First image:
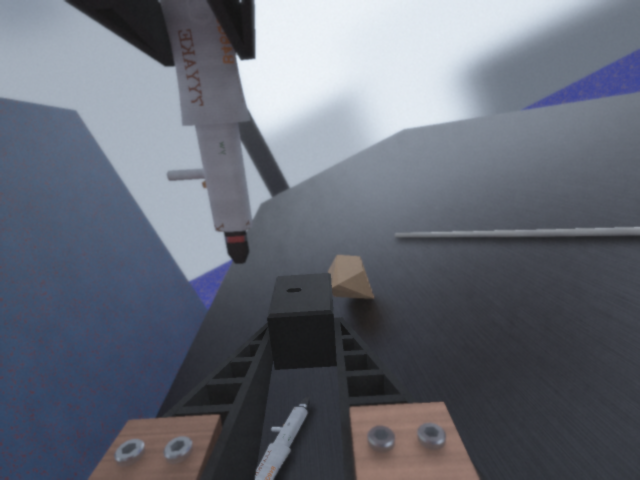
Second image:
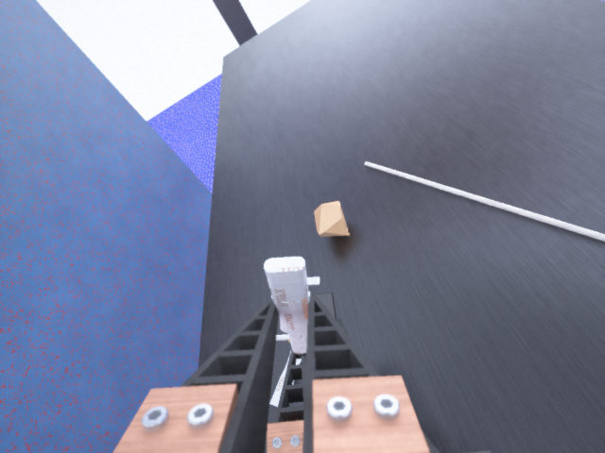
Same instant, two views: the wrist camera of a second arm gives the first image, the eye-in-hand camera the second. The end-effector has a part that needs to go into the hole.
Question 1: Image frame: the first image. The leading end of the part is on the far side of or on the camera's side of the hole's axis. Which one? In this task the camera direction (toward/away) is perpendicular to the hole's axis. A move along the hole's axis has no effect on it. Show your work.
The first image: tip at [240, 262], hole at [294, 290]
The second image: tip at [302, 355], hole at [313, 311]
Let g be the gap along the axis, d the offset away from the first image's camera, and s the offset to the right in the first image
s ≈ -13.1 mm
In the first image it looks 7.4 mm out along the axis: 0.87 g + 0.49 d + 0.03 s = 7.4
In the second image it looks -18.5 mm out along the axis: 0.46 g + 0.87 d + 0.15 s = -18.5
Solving: g = 28.0 mm, d = -33.8 mm
So: Camera's side
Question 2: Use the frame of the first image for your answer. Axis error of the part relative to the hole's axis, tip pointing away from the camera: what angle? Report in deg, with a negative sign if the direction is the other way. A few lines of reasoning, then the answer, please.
If it were straight, the part would be seen about 66° from end-on
It's seen about 66° from end-on
Its tail end leans 66 - 66 = 0°
So: 0
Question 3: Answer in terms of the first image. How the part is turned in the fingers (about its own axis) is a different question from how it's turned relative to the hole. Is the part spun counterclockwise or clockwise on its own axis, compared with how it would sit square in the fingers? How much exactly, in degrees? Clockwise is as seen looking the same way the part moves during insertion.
0°
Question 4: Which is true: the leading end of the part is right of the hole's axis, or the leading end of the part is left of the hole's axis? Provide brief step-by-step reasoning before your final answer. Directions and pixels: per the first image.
Tip at [240, 262], hole at [294, 290]
Gap along the axis ≈ 27.5 mm
Pushed straight in, it lands at [257, 363]
Its miss has a component of 45.2 px left
Scale that way ≈ 3.45 px/mm
Offset = 45.2 / 3.45 = 13.1 mm
So: Left
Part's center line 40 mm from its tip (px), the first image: [205, 60]
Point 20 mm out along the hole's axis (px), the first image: [287, 234]
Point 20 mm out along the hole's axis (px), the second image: [311, 294]
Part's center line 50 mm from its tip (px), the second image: [291, 299]
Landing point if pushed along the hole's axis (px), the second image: [306, 375]
